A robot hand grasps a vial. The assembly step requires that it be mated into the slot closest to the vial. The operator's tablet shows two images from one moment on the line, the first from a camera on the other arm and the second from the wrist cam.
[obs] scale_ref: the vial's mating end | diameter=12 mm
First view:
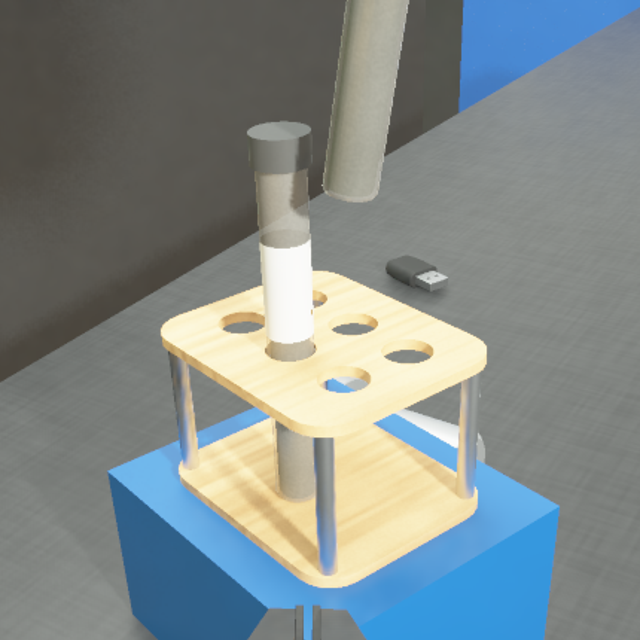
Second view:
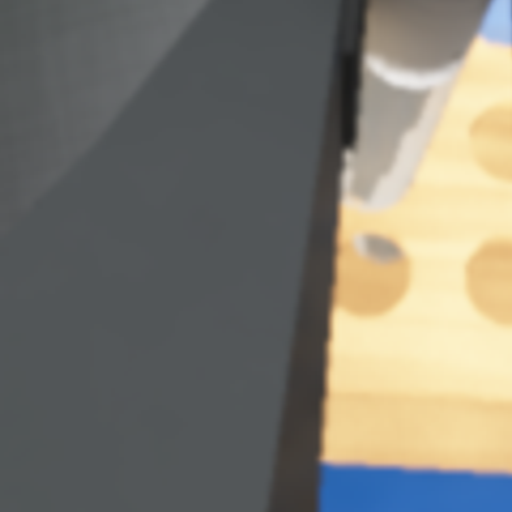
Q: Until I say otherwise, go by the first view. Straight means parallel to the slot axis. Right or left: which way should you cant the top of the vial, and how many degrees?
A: Left, 9 degrees
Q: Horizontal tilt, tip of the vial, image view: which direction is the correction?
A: Right
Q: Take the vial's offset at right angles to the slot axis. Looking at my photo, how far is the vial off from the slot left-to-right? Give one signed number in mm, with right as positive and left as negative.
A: +2.1 mm
